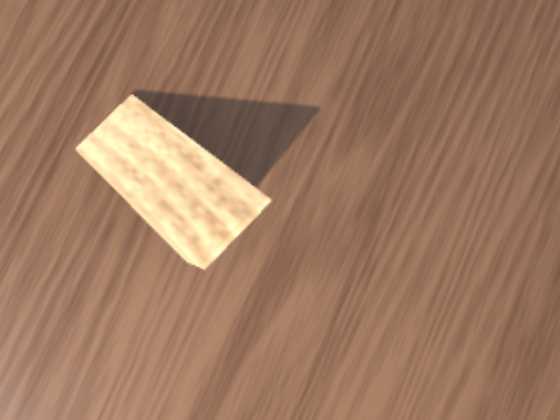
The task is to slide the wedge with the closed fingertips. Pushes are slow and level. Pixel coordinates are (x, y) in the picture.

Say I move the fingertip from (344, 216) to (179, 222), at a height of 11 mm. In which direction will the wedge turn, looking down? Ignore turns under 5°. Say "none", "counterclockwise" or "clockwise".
clockwise
